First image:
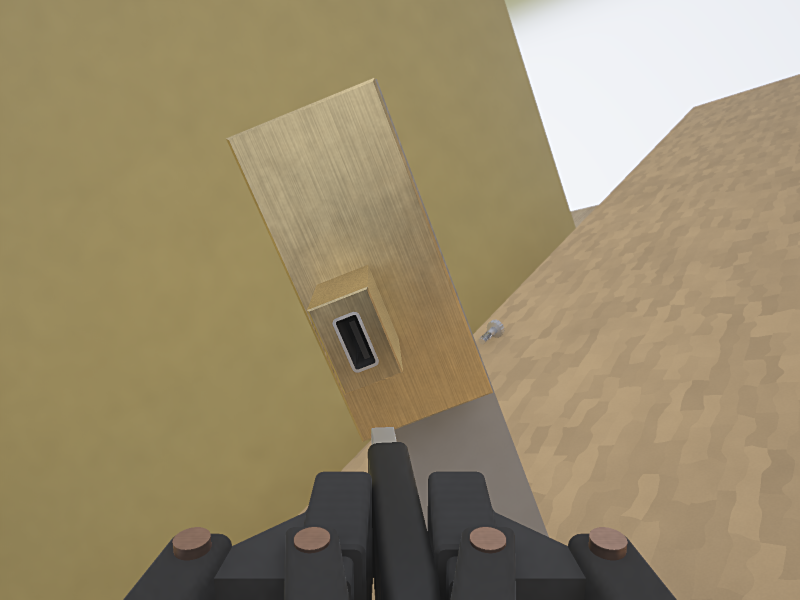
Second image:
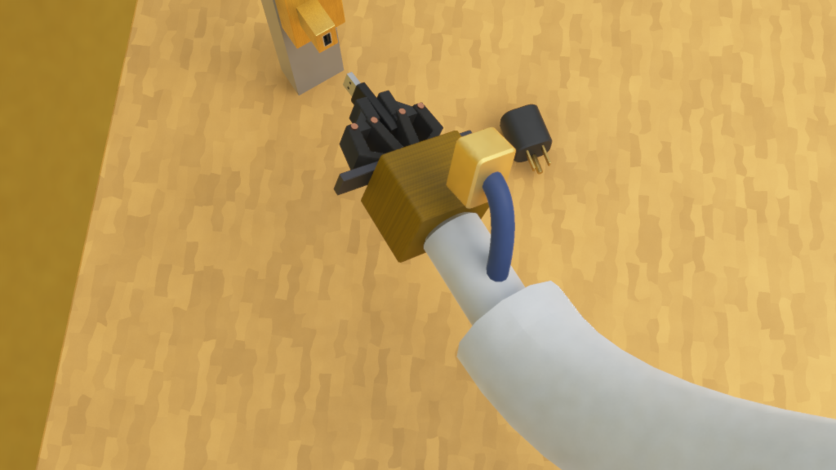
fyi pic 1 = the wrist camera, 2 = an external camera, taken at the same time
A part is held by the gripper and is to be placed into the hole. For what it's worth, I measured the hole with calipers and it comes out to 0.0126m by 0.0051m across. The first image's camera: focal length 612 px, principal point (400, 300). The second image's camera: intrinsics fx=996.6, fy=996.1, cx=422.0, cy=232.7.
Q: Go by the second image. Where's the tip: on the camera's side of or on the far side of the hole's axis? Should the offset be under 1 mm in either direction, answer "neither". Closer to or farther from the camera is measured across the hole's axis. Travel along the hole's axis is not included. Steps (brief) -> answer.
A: The second image: tip at (347, 78), hole at (327, 39)
The first image: tip at (382, 454), hole at (355, 342)
Let g be the gap along the axis, d the offset away from the second image's camera, and s the offset to the right in the second image
s ≈ -4.0 mm
In the second image it looks 28.2 mm out along the axis: 0.87 g + 0.49 d = 28.2
In the first image it looks 7.0 mm across the axis (right is positive): 0.63 d + 0.78 s = 7.0
Solving: g = 23.4 mm, d = 16.1 mm
=> Far side
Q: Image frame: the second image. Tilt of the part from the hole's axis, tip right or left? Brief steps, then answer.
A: Tip at (347, 78)
30 mm back along its center line: (372, 111)
If it were straight, that would be at (370, 111)
The difference has a component of 2.2 px right
At about 1.51 px/mm, that's 2.2 / 1.51 = 1.5 mm
Its tail end leans asin(1.5 / 30) = 3° that way, so its tip points left
=> Left
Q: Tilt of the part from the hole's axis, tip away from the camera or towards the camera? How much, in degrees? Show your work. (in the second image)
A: If it were straight, the part would be seen about 63° from end-on
It's seen about 65° from end-on
Its tail end leans 65 - 63 = 2° away from the camera, so its tip points towards the camera
=> 2° towards
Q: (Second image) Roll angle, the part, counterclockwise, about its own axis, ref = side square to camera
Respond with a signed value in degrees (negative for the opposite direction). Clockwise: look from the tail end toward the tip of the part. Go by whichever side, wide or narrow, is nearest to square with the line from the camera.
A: -35
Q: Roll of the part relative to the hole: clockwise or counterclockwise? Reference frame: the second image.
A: Clockwise
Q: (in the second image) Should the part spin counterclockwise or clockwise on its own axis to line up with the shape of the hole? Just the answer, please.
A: Counterclockwise
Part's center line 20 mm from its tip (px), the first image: (391, 513)
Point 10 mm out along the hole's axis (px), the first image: (354, 357)
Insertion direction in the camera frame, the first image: [-0.04, -0.25, 0.97]
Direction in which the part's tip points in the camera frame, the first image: [-0.10, -0.25, 0.96]
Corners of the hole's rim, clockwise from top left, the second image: (323, 36), (329, 32), (331, 42), (325, 46)
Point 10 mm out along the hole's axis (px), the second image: (335, 50)
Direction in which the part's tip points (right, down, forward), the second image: [-0.59, -0.77, 0.27]
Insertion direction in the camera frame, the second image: [-0.54, -0.79, 0.30]
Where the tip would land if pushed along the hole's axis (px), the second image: (329, 52)
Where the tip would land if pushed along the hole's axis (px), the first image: (381, 405)
